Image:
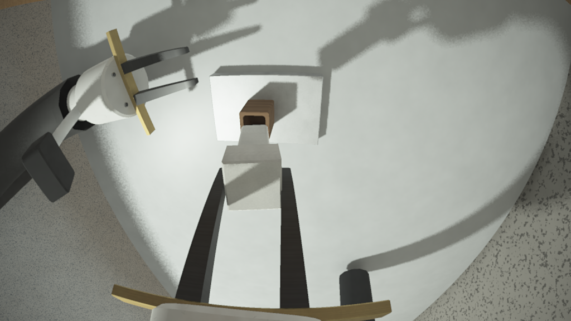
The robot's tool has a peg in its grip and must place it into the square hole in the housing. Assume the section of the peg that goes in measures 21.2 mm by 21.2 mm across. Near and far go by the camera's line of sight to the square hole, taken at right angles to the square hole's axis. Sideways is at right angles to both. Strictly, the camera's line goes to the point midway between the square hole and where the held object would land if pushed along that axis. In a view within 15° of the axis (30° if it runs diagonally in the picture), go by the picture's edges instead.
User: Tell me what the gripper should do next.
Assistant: Tilt the peg's tail end 6° left and 12° farther from the camera, pivoting on its leading end. Shift the peg 4.5 mm left and 9.9 mm farther from the camera. Then push it straight in.
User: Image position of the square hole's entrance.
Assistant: (254, 126)
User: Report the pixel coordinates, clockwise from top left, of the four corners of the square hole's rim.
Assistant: (242, 115), (265, 115), (266, 136), (244, 135)
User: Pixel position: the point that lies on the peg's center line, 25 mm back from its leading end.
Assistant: (254, 149)
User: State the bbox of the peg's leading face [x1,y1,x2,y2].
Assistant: [241, 124, 268, 150]
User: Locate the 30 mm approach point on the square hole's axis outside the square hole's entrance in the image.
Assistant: (247, 140)
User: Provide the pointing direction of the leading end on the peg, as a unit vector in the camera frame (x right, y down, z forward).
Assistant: [-0.11, -0.41, 0.91]
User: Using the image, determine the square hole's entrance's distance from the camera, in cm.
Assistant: 23.2 cm
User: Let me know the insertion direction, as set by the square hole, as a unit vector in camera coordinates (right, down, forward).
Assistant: [0.08, -0.54, 0.84]
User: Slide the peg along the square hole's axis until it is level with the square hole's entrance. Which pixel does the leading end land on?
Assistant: (262, 119)
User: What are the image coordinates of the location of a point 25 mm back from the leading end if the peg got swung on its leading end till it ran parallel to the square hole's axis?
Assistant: (248, 153)
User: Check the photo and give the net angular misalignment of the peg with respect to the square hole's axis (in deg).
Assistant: 14
